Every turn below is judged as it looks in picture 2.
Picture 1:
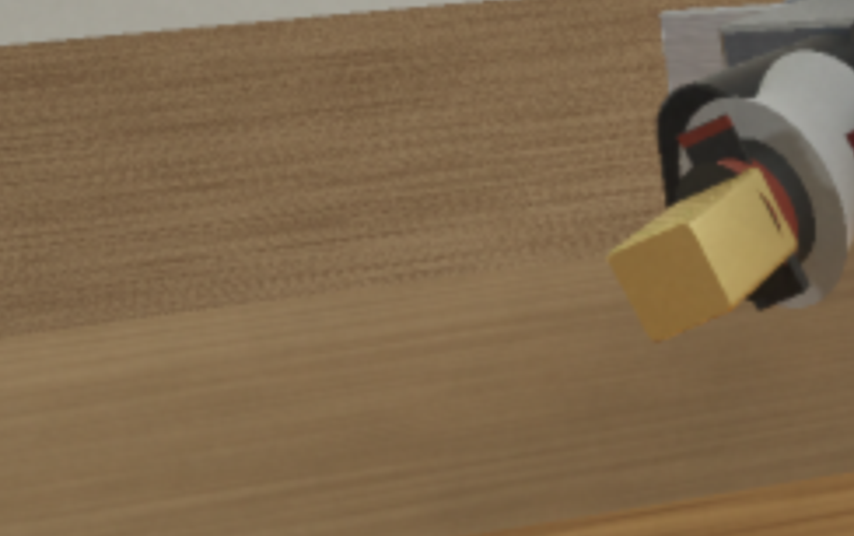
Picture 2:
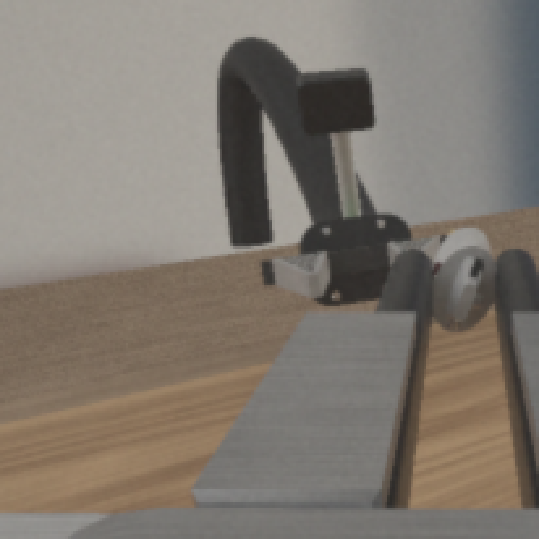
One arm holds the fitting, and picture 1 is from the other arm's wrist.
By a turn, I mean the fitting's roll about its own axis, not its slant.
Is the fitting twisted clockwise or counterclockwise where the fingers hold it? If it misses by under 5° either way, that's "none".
clockwise
